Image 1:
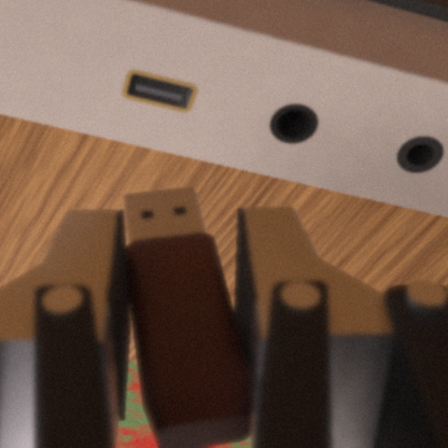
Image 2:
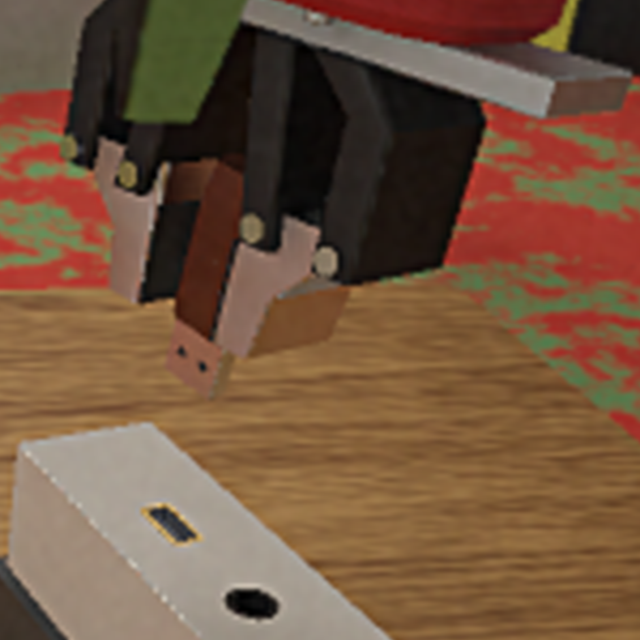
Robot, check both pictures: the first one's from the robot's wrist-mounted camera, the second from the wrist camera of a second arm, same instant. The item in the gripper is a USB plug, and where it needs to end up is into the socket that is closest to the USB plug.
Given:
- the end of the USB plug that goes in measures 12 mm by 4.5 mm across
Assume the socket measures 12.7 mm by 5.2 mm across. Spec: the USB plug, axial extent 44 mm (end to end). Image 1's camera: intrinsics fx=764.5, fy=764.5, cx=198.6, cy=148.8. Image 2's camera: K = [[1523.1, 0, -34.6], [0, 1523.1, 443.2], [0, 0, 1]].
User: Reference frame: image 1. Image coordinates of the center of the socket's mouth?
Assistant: (159,91)
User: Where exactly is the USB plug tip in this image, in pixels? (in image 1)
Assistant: (159,199)
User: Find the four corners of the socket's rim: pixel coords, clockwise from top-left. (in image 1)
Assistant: (132,73), (193,88), (186,109), (126,94)
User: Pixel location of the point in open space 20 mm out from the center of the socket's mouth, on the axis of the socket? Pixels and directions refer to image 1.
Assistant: (155,150)
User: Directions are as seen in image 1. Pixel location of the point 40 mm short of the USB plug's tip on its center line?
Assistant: (200,408)
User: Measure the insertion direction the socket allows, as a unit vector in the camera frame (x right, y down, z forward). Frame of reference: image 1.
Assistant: [0.00, -0.60, 0.80]
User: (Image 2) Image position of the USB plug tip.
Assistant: (193,381)
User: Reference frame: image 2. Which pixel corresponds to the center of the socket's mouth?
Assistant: (171,524)
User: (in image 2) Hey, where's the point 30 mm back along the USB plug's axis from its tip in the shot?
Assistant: (232,241)
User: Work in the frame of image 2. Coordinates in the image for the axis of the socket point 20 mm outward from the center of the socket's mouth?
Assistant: (184,434)
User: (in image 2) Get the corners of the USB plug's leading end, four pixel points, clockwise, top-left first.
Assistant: (162,367), (179,361), (225,394), (208,401)
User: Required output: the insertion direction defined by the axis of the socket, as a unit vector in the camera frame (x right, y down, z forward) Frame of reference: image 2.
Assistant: [-0.06, 0.88, 0.48]
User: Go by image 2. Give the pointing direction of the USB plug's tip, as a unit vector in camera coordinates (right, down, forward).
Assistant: [-0.14, 0.78, 0.61]
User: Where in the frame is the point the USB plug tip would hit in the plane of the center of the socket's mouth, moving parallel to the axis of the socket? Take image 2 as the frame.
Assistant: (171,528)
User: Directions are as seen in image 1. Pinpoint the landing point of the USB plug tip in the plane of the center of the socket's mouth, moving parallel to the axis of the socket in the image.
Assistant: (165,96)
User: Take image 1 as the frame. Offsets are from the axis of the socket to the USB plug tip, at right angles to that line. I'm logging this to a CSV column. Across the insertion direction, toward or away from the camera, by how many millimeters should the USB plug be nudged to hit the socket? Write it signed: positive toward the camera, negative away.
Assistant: 1
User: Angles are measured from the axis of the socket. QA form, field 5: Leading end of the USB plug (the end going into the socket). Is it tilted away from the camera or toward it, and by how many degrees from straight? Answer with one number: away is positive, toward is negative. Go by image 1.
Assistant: -2°
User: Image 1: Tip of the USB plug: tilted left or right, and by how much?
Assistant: Left by 10°
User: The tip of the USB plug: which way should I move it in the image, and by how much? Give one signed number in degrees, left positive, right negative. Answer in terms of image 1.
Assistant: -10°
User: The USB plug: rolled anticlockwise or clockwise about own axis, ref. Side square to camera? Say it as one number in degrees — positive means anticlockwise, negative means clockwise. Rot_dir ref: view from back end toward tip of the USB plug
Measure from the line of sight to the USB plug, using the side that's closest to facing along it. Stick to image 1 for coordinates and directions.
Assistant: -7
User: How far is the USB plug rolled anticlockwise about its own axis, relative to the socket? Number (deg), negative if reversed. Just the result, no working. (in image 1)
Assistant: 16
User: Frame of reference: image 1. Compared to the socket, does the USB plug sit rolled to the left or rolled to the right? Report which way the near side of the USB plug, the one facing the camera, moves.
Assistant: Left
